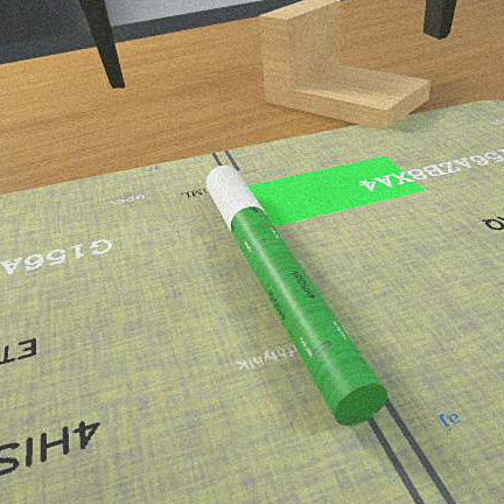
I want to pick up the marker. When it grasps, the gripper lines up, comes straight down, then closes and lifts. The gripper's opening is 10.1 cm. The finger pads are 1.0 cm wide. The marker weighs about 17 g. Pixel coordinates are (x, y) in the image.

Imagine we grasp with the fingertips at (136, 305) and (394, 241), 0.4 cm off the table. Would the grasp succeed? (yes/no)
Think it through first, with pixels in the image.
Way in: clear.
The fingers overlap it by 1.2 cm from their tips.
Width at the pads: 1.5 cm
Once gripped, the pads press on it head-on.
Weight: about 17 g
Center of mass: (273, 263), 0.0 cm horizontally from the middle of where it's gripped
The pads can hold that.
Answer: yes
